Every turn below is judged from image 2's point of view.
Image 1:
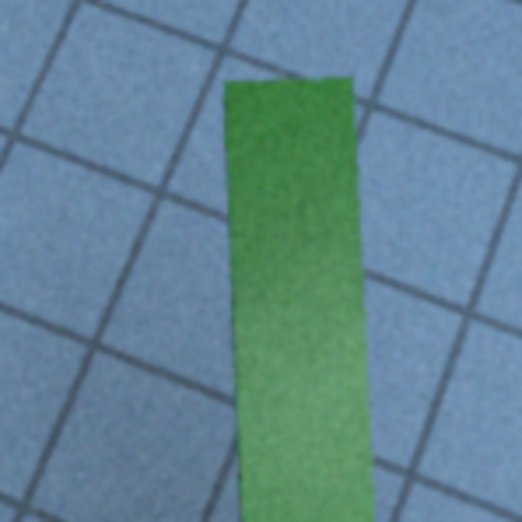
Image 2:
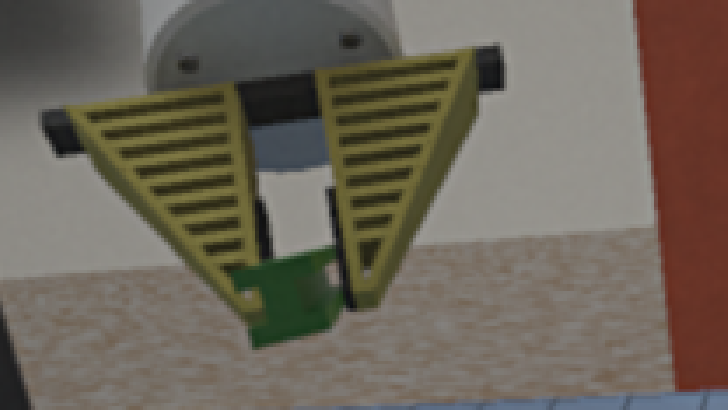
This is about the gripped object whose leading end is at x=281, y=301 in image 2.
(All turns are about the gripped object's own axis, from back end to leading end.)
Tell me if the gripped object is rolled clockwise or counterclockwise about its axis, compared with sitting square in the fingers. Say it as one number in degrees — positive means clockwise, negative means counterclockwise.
-4
